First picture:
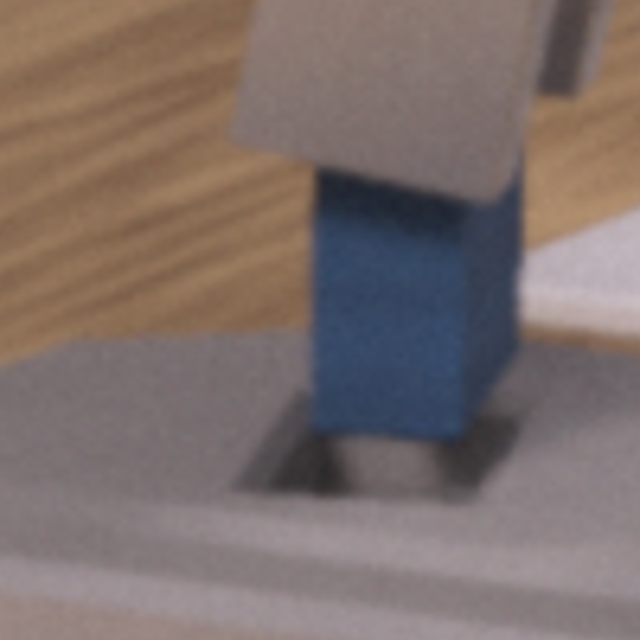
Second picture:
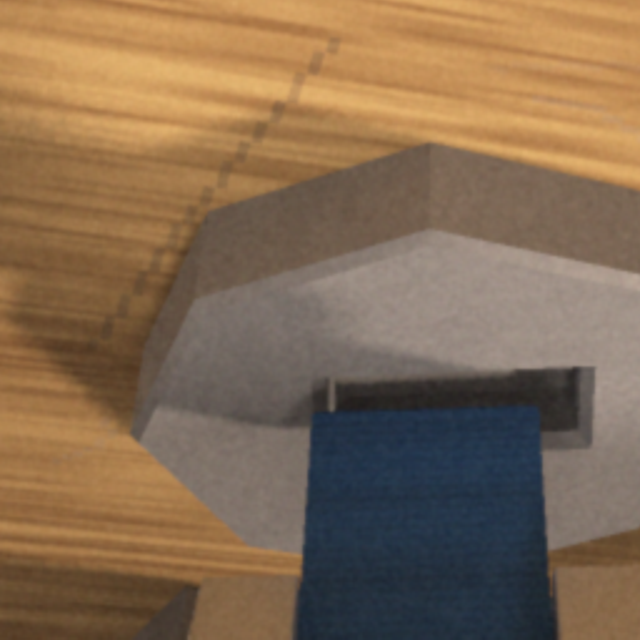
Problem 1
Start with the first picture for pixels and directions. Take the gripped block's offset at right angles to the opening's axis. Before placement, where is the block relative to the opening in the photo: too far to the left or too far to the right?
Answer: It's too far to the right.

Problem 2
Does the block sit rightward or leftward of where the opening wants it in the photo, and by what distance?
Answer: Rightward, 1 mm

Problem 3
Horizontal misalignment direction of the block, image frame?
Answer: right

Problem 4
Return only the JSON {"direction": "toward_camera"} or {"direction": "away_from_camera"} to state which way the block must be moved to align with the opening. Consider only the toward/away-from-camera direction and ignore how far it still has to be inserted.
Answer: {"direction": "toward_camera"}

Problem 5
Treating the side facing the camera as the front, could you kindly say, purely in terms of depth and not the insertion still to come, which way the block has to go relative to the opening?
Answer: Toward the front

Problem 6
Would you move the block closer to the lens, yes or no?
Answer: Yes
